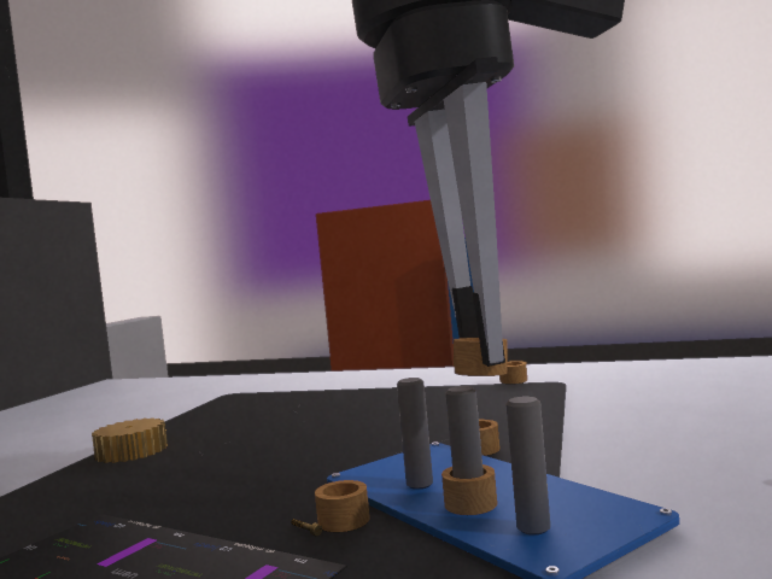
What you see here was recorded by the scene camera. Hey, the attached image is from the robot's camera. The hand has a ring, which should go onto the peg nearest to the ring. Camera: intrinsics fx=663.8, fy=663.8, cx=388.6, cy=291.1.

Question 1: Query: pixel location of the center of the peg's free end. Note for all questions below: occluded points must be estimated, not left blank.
(460, 388)
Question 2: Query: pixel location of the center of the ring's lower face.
(480, 373)
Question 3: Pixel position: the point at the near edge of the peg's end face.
(460, 391)
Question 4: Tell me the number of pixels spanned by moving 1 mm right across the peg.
2.0
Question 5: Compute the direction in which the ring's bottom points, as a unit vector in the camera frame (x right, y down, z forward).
[0.01, 1.00, 0.00]
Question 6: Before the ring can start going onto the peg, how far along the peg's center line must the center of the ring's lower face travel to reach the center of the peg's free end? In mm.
6.3 mm
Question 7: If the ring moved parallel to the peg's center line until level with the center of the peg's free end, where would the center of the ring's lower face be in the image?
(481, 385)
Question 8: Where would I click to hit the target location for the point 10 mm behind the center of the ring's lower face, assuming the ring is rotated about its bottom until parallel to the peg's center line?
(478, 353)
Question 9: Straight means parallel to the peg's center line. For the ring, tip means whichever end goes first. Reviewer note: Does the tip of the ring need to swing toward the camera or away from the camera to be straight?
The tip needs to swing 4° away from the camera.
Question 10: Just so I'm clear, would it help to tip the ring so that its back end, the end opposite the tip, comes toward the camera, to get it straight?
Yes
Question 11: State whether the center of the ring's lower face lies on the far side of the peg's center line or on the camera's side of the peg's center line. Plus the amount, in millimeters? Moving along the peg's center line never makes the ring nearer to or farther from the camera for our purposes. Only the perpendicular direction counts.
Hard to tell from this view: probably between 2.0 mm to the camera's side and 10.0 mm to the far side. A closer look or another angle would help.
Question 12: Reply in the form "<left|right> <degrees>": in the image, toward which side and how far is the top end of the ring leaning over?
right 4
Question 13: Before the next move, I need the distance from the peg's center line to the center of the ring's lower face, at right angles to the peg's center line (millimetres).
11.0
